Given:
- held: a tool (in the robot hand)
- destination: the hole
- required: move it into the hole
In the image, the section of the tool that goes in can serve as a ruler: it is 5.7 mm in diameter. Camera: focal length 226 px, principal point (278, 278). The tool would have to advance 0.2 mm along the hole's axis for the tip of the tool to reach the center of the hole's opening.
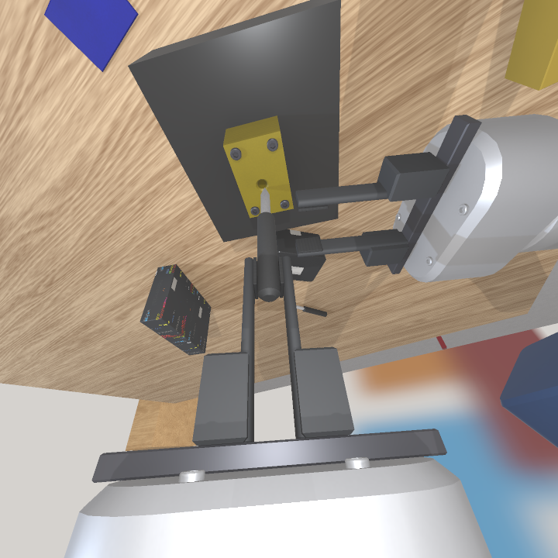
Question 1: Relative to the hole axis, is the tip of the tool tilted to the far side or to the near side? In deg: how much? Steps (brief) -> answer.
Tip at (264, 188)
50 mm back along its center line: (266, 242)
If it were straight, that would be at (268, 241)
The difference has a component of 0.9 px to the far side
At about 1.45 px/mm, that's 0.9 / 1.45 = 0.6 mm
Its tail end leans asin(0.6 / 50) = 1° that way, so its tip points to the near side
Answer: 1 degree to the near side

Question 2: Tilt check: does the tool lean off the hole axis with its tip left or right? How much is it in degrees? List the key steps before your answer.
Tip at (264, 188)
50 mm back along its center line: (266, 242)
If it were straight, that would be at (268, 241)
The difference has a component of 1.4 px left
At about 1.95 px/mm, that's 1.4 / 1.95 = 0.7 mm
Its tail end leans asin(0.7 / 50) = 1° that way, so its tip points right
Answer: 1 degree right

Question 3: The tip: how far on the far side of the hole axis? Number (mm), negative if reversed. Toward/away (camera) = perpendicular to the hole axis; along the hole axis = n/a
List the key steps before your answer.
Tip at (264, 188), hole at (262, 185)
Gap along the axis ≈ 0.2 mm
Pushed straight in, it lands at (264, 188)
Its miss has a component of 3.1 px to the far side
Scale that way ≈ 1.45 px/mm
Offset = 3.1 / 1.45 = 2.1 mm
Answer: 2.1
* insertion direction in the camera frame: [-0.07, -0.79, 0.61]
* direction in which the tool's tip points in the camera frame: [-0.06, -0.80, 0.60]
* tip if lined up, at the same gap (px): (262, 185)
